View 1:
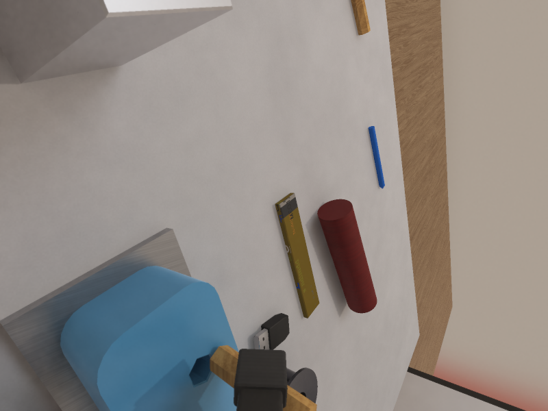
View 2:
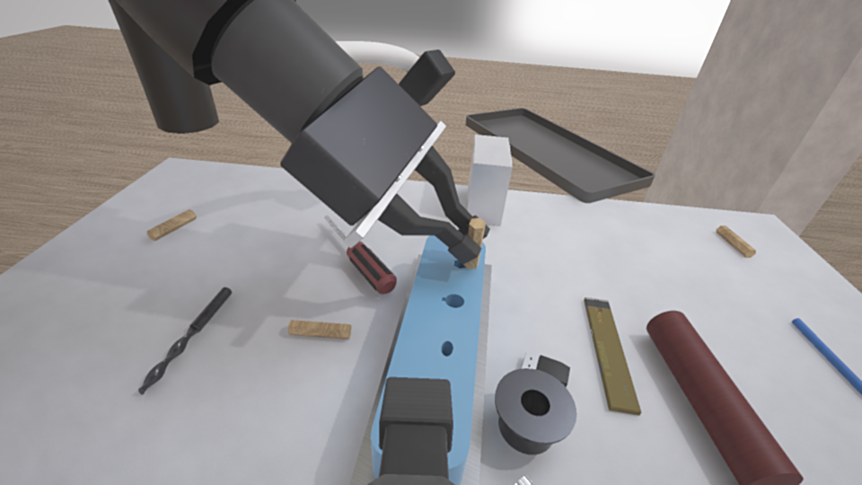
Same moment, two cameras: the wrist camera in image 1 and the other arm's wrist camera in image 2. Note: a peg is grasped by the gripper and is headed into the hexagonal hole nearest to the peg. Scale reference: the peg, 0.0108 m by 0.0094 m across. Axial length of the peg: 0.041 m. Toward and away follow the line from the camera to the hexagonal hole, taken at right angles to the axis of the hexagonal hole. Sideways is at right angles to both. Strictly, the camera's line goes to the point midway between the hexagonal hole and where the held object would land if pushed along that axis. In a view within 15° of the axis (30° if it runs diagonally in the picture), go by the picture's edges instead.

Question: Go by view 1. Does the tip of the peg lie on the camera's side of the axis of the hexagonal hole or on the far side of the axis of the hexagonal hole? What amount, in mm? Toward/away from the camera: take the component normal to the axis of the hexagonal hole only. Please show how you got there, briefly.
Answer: View 1: tip at x=219, y=357, hexagonal hole at x=202, y=370
View 2: tip at x=471, y=264, hexagonal hole at x=460, y=263
Let g be the gap along the axis, d the offset away from view 1's camera, and s the offset downward in view 1
s ≈ -6.6 mm
In view 1 it looks 3.1 mm out along the axis: 0.74 g + 0.67 d + 0.02 s = 3.1
In view 2 it looks 0.3 mm out along the axis: 0.78 g - 0.58 d - 0.25 s = 0.3
Solving: g = 1.0 mm, d = 3.7 mm
Answer: far side, 3.7 mm

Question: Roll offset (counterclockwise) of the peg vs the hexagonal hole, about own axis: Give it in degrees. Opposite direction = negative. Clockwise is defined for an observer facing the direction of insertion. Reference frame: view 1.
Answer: -13

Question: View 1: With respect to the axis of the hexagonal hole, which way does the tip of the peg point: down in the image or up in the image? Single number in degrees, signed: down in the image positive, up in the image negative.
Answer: -4

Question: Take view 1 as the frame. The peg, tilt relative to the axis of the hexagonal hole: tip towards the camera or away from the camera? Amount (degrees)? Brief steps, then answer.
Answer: Tip at x=219, y=357
30 mm back along its center line: x=281, y=401
If it were straight, that would be at x=278, y=391
The difference has a component of 7.4 px away from the camera
At about 1.55 px/mm, that's 7.4 / 1.55 = 4.8 mm
Its back end leans asin(4.8 / 30) = 9° that way, so its tip points towards the camera
Answer: towards, 9 deg
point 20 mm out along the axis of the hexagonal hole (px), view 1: x=239, y=394
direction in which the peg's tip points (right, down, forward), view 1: [-0.80, -0.22, 0.56]
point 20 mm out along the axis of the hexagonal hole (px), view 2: x=463, y=241
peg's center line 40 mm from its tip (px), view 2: x=477, y=224
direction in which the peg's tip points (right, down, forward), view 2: [-0.03, 0.69, 0.73]
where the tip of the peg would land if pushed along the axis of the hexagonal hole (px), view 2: x=471, y=265
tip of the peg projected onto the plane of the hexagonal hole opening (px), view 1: x=217, y=356
